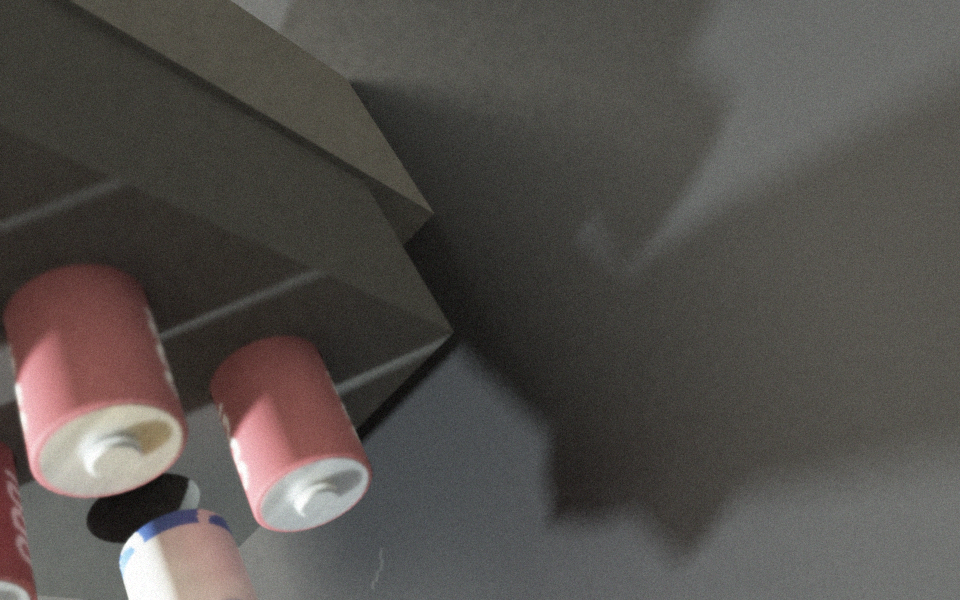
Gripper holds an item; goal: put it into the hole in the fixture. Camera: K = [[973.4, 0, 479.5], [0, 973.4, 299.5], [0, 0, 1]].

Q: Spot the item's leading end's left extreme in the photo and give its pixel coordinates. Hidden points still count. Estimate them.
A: (120, 567)

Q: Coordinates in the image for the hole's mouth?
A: (144, 509)

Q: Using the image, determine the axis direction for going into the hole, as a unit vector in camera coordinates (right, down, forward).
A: [-0.43, -0.66, 0.61]

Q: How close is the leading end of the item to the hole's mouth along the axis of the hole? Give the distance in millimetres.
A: 6.7 mm

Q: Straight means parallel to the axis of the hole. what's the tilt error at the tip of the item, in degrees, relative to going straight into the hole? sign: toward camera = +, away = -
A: -8°

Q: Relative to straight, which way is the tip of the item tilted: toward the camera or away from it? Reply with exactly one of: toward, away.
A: away

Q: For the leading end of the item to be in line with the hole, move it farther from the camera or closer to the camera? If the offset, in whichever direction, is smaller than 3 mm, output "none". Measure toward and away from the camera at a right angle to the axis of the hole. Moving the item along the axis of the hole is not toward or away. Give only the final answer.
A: none

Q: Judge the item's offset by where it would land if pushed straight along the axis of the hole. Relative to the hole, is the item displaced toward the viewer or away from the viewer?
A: Away from the viewer

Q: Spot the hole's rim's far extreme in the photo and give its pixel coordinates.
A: (152, 538)

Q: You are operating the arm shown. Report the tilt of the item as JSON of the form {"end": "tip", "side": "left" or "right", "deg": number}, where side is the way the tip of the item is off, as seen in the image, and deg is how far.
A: {"end": "tip", "side": "left", "deg": 2}

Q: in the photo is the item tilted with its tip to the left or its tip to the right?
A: left

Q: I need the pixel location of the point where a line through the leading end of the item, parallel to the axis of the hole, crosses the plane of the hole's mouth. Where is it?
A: (164, 506)

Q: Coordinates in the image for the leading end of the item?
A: (175, 547)
